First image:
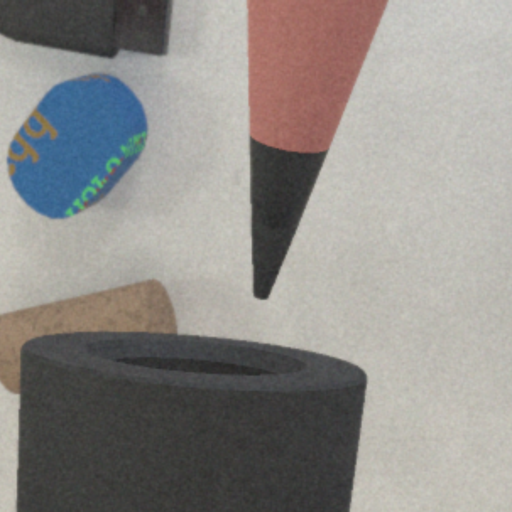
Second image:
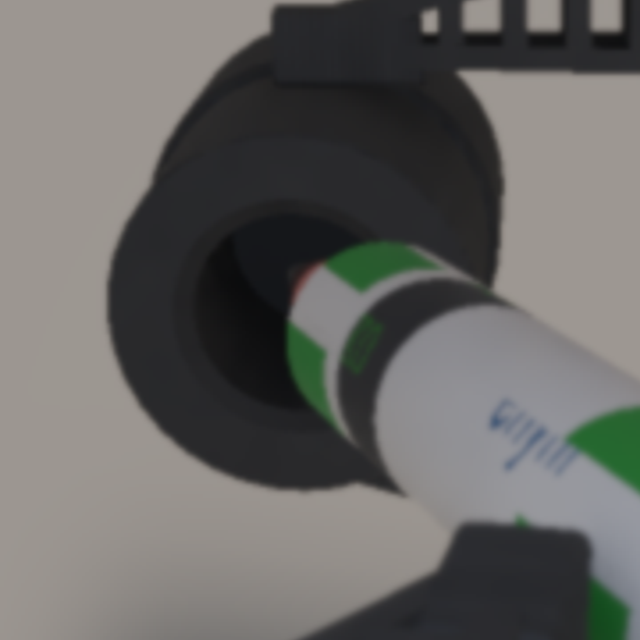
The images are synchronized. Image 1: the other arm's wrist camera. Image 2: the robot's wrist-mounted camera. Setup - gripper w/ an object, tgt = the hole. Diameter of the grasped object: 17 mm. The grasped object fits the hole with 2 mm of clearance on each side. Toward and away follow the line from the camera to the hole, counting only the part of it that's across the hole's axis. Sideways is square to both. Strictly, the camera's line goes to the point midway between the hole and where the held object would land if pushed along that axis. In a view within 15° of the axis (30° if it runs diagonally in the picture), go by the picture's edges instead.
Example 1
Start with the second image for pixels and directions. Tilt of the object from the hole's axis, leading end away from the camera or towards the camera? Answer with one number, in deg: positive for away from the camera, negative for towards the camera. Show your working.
Leading end at (296, 273)
50 mm back along its center line: (434, 378)
If it were straight, that would be at (239, 424)
The difference has a component of 103.5 px towards the camera
At about 11.73 px/mm, that's 103.5 / 11.73 = 8.8 mm
Its back end leans asin(8.8 / 50) = 10° that way, so its leading end points away from the camera
So: +10

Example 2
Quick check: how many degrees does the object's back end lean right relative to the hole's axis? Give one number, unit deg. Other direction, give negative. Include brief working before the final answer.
Leading end at (296, 273)
50 mm back along its center line: (434, 378)
If it were straight, that would be at (239, 424)
The difference has a component of 167.2 px right
At about 12.61 px/mm, that's 167.2 / 12.61 = 13.3 mm
Its back end leans asin(13.3 / 50) = 15° that way, so its leading end points left
So: +15

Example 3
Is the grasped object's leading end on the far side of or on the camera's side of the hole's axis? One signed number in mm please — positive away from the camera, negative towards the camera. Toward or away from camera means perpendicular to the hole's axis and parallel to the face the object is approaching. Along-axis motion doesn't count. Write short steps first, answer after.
The second image: leading end at (296, 273), hole at (295, 318)
The first image: leading end at (260, 296), hole at (195, 355)
Let g be the gap along the axis, d the offset away from the second image's camera, and s the offset to the right in the second image
s ≈ -1.4 mm
In the second image it looks -4.3 mm out along the axis: 0.28 g + 0.96 d + 0.01 s = -4.3
In the first image it looks 6.8 mm out along the axis: 0.99 g + 0.05 d - 0.12 s = 6.8
Solving: g = 7.0 mm, d = -6.5 mm
So: -6.5
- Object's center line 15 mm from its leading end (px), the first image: (286, 154)
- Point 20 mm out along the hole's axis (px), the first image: (211, 163)
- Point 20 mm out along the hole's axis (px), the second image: (275, 373)
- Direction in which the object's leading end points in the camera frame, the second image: [-0.41, -0.32, 0.85]
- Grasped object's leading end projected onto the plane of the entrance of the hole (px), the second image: (303, 256)
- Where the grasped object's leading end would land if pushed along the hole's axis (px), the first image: (254, 362)

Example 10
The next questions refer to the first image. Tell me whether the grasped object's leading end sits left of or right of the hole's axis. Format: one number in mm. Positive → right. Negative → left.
+6.5

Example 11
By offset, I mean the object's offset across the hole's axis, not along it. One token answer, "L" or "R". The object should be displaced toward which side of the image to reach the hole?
L
